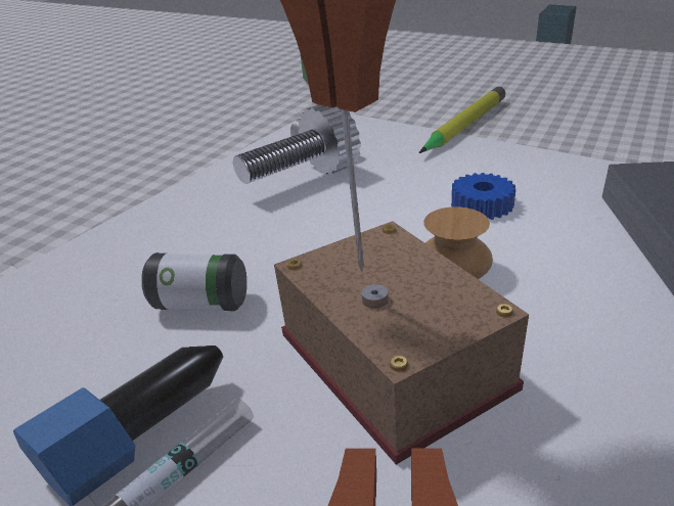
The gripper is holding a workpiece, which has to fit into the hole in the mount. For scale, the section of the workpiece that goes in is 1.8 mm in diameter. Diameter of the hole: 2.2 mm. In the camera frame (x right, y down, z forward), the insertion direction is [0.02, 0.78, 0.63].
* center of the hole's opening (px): (374, 292)
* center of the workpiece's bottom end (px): (362, 272)
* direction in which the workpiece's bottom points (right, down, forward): [0.05, 0.77, 0.63]
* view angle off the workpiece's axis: 56°
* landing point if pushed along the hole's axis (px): (363, 288)
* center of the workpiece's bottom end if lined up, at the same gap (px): (373, 275)
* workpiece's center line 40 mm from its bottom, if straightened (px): (353, 153)
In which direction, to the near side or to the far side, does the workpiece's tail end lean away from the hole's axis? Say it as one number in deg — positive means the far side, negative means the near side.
0
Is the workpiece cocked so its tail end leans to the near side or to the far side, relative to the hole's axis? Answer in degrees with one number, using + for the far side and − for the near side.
0
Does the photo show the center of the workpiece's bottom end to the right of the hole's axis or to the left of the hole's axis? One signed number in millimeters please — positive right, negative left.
-4
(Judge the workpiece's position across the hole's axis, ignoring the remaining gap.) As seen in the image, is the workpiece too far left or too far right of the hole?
Too far left
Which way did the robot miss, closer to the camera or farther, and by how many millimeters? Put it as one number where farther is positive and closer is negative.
+2 mm
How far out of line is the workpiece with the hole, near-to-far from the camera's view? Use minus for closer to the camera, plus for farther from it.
+2 mm
